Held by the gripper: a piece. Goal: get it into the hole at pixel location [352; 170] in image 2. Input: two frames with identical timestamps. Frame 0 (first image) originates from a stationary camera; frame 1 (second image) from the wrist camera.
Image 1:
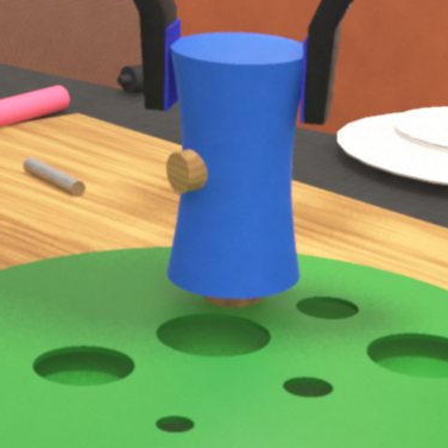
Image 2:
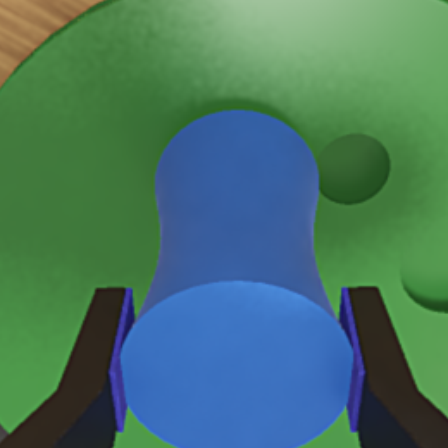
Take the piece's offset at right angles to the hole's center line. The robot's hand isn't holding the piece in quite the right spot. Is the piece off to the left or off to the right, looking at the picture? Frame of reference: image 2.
It's off to the left.
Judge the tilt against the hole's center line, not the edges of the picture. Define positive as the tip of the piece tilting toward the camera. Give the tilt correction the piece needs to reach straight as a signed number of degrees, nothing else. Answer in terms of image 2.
-2
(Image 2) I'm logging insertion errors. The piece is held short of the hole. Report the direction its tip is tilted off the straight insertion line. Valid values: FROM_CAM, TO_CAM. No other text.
TO_CAM
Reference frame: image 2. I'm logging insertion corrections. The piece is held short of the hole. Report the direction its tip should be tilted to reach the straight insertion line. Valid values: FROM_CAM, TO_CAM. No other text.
FROM_CAM
